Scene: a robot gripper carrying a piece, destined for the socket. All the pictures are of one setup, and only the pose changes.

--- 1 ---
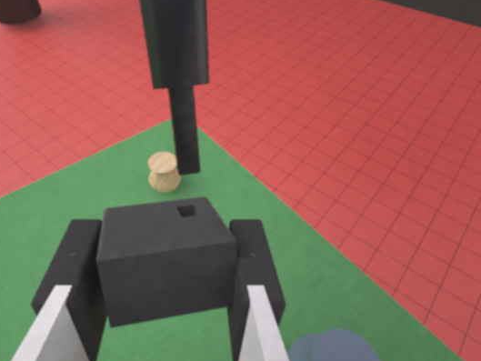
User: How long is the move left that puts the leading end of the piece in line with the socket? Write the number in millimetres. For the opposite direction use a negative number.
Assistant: 0.4
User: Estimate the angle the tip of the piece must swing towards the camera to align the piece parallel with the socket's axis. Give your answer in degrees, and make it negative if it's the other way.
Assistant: 0
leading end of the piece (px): (188, 169)
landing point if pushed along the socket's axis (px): (191, 231)

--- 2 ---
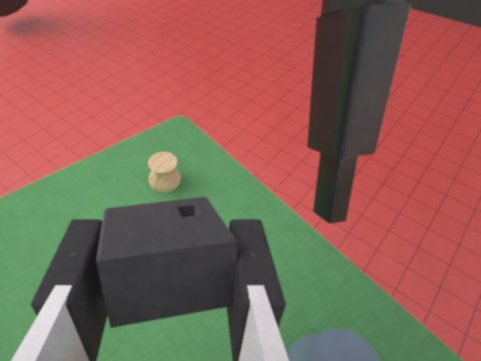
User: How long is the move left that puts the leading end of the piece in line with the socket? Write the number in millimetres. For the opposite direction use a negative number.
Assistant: 29.8
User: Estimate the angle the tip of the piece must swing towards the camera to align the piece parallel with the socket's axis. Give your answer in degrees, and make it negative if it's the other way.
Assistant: 1
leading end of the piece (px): (328, 216)
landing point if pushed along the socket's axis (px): (328, 217)

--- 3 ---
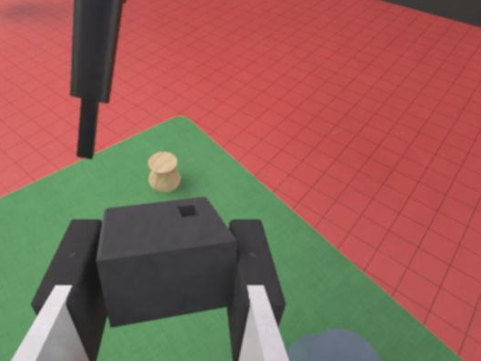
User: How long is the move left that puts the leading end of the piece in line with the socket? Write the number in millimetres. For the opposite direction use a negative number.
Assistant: -22.6
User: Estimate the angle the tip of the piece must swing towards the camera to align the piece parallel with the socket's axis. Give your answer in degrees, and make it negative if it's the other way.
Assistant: 0
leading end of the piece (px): (85, 155)
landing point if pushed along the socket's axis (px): (92, 193)

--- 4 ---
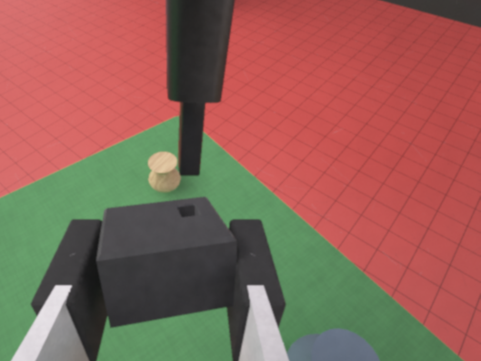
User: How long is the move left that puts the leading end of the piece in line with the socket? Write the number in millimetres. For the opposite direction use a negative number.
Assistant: 0.5
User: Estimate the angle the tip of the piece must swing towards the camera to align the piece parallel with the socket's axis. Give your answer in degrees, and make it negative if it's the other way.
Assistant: 10
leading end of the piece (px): (188, 168)
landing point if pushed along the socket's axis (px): (191, 221)

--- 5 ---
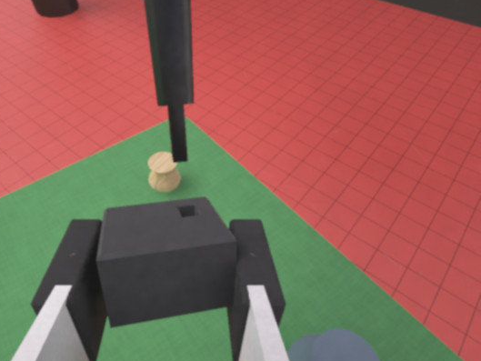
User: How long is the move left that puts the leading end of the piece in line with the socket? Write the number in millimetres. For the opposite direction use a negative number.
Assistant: -1.3
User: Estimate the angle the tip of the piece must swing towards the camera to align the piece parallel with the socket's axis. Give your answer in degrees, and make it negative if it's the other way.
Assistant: 1
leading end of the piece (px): (179, 159)
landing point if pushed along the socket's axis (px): (181, 188)

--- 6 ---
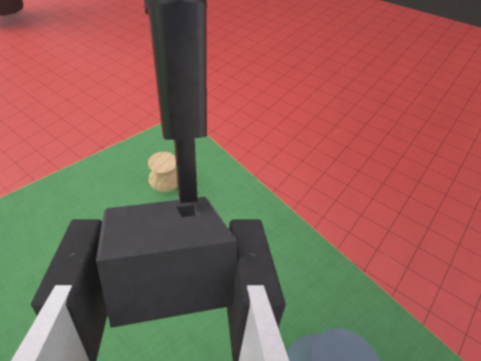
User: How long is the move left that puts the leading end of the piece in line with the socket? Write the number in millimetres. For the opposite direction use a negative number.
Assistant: 0.0
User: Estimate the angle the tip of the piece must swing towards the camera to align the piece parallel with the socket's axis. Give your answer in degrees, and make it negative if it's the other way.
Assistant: -1
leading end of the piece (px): (187, 198)
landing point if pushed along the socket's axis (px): (188, 210)

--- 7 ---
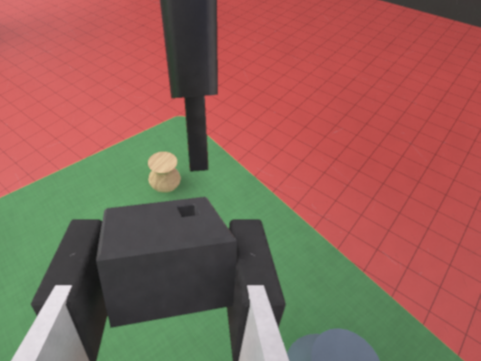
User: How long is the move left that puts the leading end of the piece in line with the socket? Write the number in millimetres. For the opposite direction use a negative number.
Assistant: 2.7
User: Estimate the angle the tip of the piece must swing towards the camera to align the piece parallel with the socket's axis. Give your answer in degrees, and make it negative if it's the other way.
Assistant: -2
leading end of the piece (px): (198, 167)
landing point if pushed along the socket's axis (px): (200, 212)

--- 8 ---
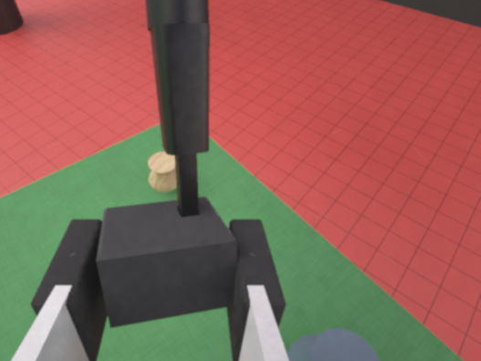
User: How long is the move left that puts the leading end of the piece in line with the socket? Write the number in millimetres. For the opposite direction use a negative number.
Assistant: 0.0
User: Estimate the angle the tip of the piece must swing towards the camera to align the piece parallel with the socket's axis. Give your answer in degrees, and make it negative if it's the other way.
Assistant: 0
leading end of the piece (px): (188, 209)
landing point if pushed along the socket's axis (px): (188, 210)
